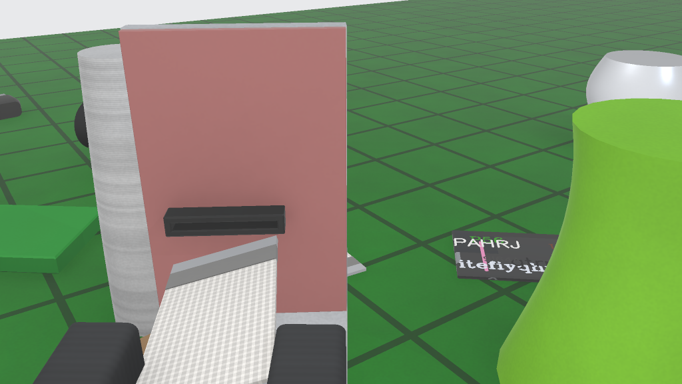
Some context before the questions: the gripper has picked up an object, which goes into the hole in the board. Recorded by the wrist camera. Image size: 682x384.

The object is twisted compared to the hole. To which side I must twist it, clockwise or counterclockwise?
Clockwise

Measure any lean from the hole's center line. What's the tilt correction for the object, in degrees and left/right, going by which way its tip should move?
1.9° right

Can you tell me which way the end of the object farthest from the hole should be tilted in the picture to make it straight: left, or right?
Left

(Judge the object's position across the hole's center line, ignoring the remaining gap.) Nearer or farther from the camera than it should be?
farther

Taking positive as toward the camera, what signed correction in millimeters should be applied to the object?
+1.6 mm

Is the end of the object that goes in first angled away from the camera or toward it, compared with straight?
away

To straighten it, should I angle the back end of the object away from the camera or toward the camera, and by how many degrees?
Away from the camera, 2.4 degrees

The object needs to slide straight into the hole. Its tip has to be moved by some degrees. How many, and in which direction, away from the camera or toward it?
2.4 degrees, toward the camera.

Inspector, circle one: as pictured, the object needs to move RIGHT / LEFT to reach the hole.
Left
